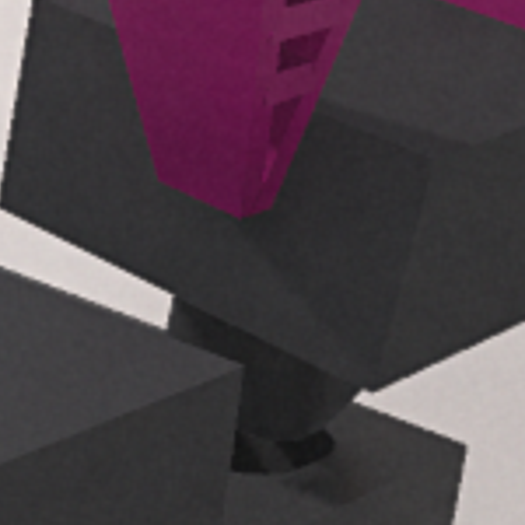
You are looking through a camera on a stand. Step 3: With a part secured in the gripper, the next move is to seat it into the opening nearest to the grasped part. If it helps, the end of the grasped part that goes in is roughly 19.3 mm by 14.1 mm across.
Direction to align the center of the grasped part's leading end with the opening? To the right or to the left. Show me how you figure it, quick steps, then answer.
Bottom at (252, 403), opening at (219, 425)
Gap along the axis ≈ 0.9 mm
Pushed straight in, it lands at (250, 412)
Its miss has a component of 29.5 px to the right
Scale that way ≈ 10.16 px/mm
Offset = 29.5 / 10.16 = 2.9 mm
So: Left

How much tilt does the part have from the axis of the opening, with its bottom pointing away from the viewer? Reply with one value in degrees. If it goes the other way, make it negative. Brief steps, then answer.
If it were straight, the part would be seen about 67° from end-on
It's seen about 63° from end-on
Its rear end leans 67 - 63 = 4° toward the viewer, so its bottom points away from the viewer
So: 4

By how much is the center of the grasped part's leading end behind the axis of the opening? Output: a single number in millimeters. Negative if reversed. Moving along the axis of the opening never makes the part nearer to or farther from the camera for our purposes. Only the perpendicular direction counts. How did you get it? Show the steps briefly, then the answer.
Bottom at (252, 403), opening at (219, 425)
Gap along the axis ≈ 0.9 mm
Pushed straight in, it lands at (250, 412)
Its miss has a component of 17.7 px away from the viewer
Scale that way ≈ 3.93 px/mm
Offset = 17.7 / 3.93 = 4.5 mm
So: 4.5

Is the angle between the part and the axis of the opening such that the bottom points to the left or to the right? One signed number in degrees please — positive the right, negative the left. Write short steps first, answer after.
Bottom at (252, 403)
30 mm back along its center line: (316, 134)
If it were straight, that would be at (292, 123)
The difference has a component of 25.4 px to the right
At about 10.73 px/mm, that's 25.4 / 10.73 = 2.4 mm
Its rear end leans asin(2.4 / 30) = 5° that way, so its bottom points to the left
So: -5
